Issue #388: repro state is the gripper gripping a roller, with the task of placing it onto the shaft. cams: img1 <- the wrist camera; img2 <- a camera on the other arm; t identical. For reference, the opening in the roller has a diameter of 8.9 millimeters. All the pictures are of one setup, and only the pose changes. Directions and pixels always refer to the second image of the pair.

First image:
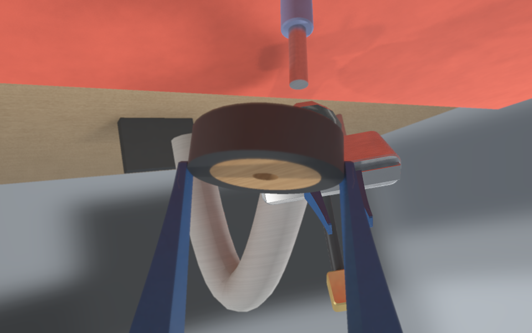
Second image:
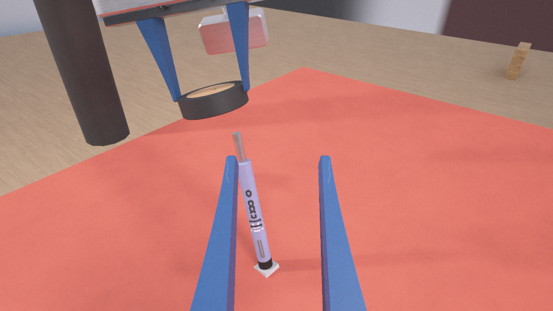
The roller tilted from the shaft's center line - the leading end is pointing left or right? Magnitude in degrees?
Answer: 3° right
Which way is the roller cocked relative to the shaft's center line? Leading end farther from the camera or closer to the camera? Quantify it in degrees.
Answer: 1° closer
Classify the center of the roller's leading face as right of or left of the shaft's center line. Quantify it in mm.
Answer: 11 mm left

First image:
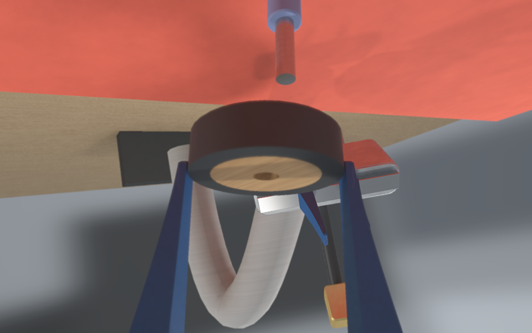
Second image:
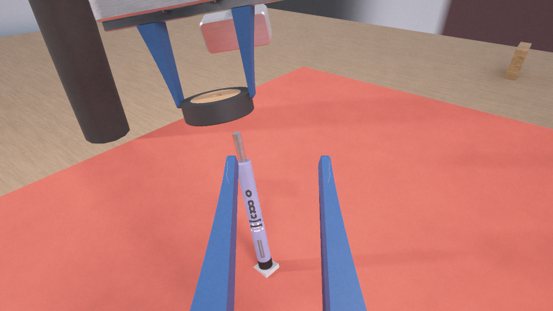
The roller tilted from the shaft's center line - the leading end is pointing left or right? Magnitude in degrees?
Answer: 0°
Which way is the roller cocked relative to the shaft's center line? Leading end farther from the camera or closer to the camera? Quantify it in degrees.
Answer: 0°
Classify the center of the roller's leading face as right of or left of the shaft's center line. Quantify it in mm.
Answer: 9 mm left

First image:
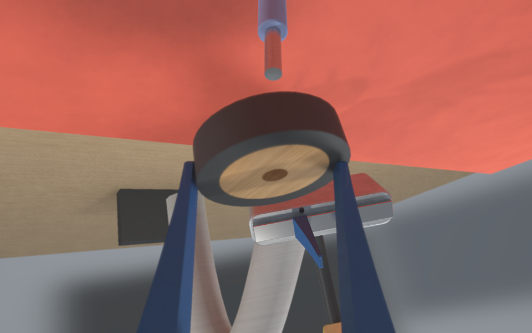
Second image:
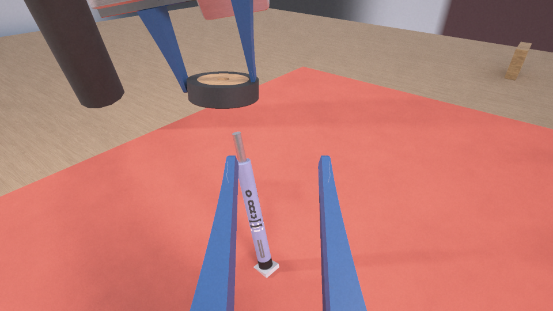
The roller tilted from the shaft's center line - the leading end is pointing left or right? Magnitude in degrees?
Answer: 10° left
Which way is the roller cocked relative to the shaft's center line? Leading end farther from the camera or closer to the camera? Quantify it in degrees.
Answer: 5° farther
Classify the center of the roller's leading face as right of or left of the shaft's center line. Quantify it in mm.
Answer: 3 mm left

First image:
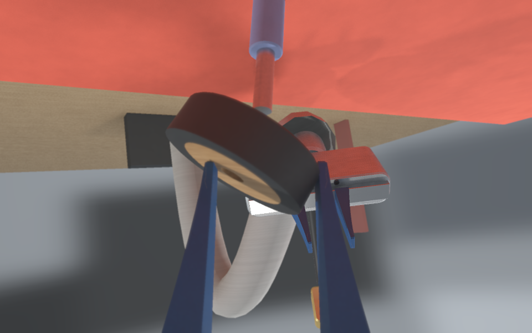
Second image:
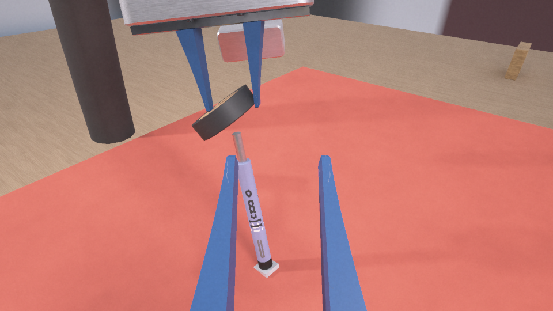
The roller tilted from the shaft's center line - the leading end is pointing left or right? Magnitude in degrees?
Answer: 25° right
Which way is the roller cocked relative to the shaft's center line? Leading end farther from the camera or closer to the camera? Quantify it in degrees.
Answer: 8° closer
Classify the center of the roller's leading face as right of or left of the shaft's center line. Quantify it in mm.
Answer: 2 mm left

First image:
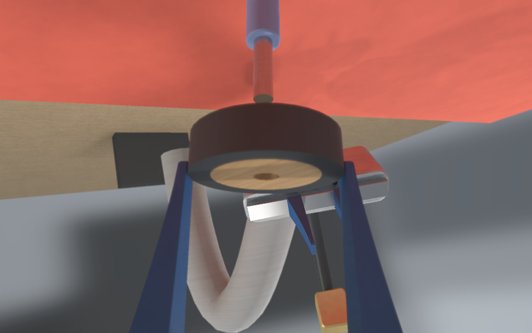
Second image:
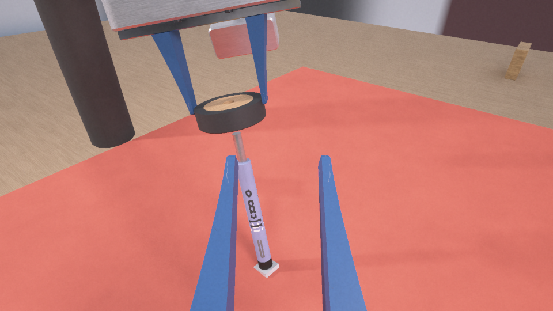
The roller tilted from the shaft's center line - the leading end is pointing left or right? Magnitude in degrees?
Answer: 1° right
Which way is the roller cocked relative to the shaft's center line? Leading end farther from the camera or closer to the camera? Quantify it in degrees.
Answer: 2° farther
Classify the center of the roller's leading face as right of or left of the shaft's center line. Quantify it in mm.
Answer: 1 mm left
